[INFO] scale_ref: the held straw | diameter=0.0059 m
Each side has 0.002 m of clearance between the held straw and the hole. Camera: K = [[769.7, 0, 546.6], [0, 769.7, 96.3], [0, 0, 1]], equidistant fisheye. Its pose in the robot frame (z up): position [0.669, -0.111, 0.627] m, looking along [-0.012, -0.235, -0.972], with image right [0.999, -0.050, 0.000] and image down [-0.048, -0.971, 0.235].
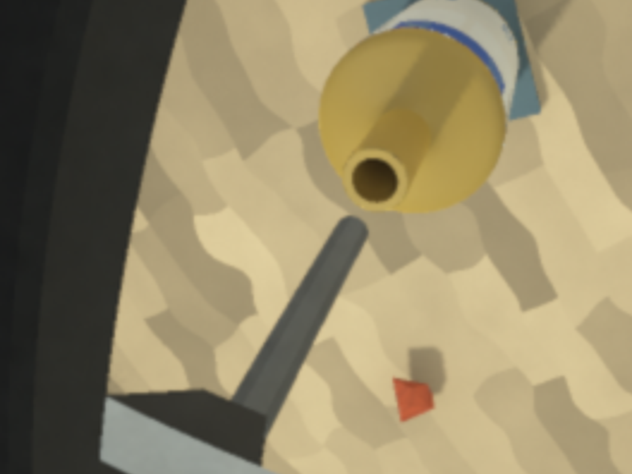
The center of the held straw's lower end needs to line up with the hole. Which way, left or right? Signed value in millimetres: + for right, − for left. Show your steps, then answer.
Leading end at (352, 231), hole at (374, 180)
Gap along the axis ≈ 25.1 mm
Pushed straight in, it lands at (381, 181)
Its miss has a component of 6.4 px right
Scale that way ≈ 4.78 px/mm
Offset = 6.4 / 4.78 = 1.3 mm
=> -1.3

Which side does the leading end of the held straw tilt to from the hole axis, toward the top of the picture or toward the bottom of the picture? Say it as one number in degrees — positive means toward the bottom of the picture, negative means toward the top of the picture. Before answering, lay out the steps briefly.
Leading end at (352, 231)
30 mm back along its center line: (300, 323)
If it were straight, that would be at (302, 316)
The difference has a component of 6.8 px toward the bottom of the picture
At about 6.29 px/mm, that's 6.8 / 6.29 = 1.1 mm
Its back end leans asin(1.1 / 30) = 2° that way, so its leading end points toward the top of the picture
=> -2

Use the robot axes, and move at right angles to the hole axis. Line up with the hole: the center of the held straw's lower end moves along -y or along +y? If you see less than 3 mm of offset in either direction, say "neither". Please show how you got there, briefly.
Move right ≈ -1.3 mm, along [1.00, -0.05, 0.00]
Move toward the bottom of the picture ≈ -0.2 mm, along [-0.05, -1.00, 0.00]
y: -1.3 × -0.05 + -0.2 × -1.0 = 0.3 mm
=> neither

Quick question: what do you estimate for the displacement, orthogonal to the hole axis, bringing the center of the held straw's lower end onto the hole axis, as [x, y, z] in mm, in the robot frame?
[-1.3, 0.3, 0.0]

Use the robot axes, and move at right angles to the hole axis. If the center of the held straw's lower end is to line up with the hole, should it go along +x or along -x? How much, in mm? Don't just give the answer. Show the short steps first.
Move right ≈ -1.3 mm, along [1.00, -0.05, 0.00]
Move toward the bottom of the picture ≈ -0.2 mm, along [-0.05, -1.00, 0.00]
x: -1.3 × 1.0 + -0.2 × -0.05 = -1.3 mm
=> 1.3 mm -x

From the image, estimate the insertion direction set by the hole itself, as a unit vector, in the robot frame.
[0.00, 0.00, -1.00]

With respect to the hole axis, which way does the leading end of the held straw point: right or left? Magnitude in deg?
1° right

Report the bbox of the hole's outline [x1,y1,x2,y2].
[351, 157, 398, 202]

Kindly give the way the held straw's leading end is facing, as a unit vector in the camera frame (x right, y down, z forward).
[0.02, -0.27, 0.96]

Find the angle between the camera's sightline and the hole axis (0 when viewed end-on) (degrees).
24

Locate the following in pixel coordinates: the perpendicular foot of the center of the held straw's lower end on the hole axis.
(344, 229)

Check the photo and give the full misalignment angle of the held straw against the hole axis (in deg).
2
